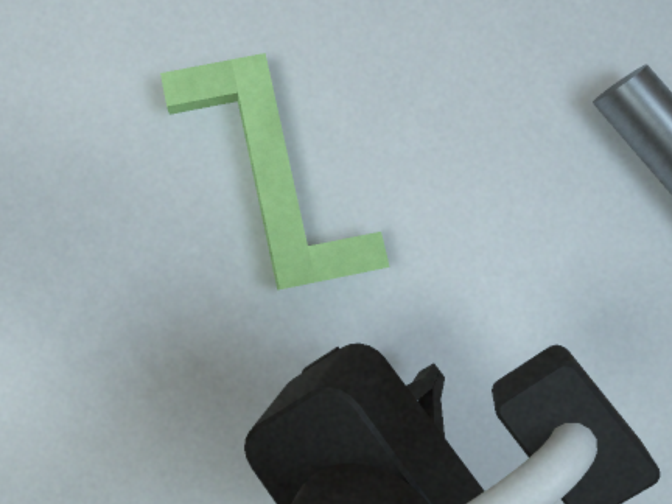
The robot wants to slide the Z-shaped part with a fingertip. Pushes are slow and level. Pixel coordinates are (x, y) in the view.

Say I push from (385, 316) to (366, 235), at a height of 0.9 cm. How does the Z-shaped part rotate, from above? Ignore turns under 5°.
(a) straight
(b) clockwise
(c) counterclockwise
c
